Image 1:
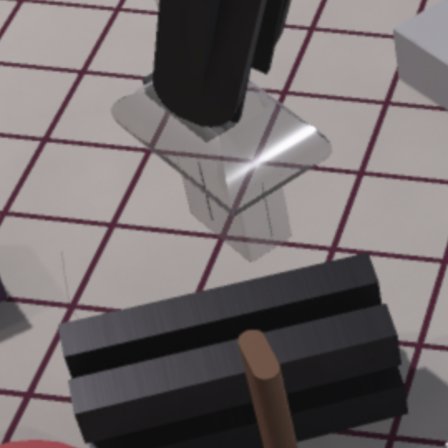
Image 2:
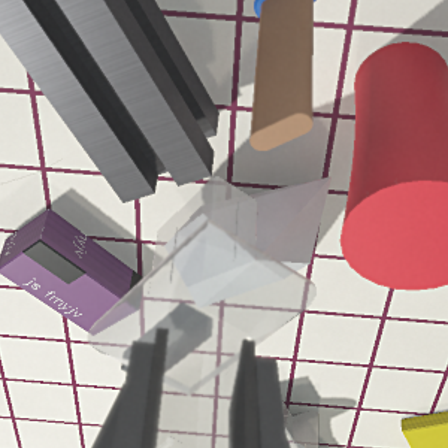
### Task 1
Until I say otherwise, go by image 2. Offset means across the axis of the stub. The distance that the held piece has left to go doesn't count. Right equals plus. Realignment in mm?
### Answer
13.4 mm

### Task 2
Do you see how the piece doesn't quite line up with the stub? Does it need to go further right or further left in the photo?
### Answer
It needs to go further right.

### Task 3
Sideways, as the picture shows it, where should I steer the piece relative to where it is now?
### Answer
Further right

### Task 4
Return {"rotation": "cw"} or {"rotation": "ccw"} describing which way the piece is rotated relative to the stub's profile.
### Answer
{"rotation": "ccw"}

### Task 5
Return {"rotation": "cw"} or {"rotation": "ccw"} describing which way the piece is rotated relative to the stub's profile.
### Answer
{"rotation": "ccw"}

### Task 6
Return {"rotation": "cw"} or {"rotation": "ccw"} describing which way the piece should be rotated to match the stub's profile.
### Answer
{"rotation": "cw"}

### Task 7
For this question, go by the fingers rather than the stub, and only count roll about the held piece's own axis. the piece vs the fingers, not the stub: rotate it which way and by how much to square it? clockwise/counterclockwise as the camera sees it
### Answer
counterclockwise, 30°

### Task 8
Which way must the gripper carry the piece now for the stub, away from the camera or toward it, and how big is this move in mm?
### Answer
Toward the camera, 3.9 mm.

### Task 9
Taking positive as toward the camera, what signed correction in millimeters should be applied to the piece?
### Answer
+3.9 mm
